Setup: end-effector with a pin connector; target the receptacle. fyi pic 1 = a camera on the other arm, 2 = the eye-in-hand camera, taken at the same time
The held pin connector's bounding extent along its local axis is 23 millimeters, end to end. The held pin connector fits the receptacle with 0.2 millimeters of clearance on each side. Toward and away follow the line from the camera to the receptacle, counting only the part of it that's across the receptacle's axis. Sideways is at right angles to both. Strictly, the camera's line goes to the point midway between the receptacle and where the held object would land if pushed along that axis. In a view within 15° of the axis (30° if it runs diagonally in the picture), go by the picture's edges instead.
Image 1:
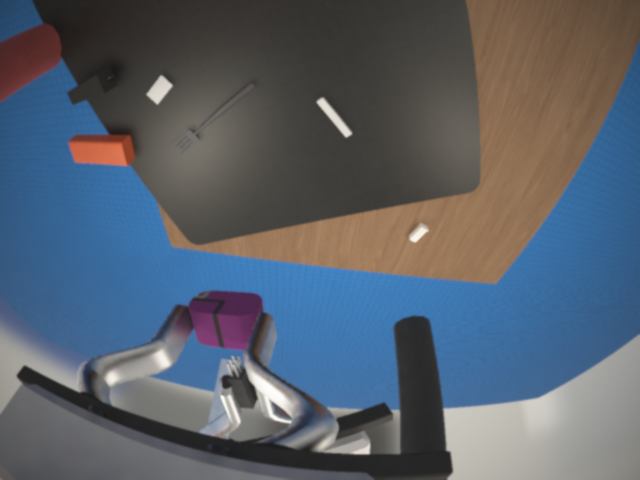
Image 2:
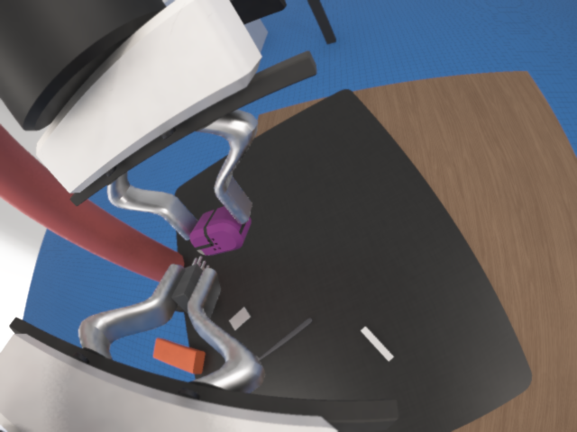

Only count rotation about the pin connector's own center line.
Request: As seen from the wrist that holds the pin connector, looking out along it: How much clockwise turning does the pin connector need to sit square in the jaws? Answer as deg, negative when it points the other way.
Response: 26
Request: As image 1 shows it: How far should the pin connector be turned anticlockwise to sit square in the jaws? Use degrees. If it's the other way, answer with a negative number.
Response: 26
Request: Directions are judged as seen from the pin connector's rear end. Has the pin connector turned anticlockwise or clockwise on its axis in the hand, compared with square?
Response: Anticlockwise
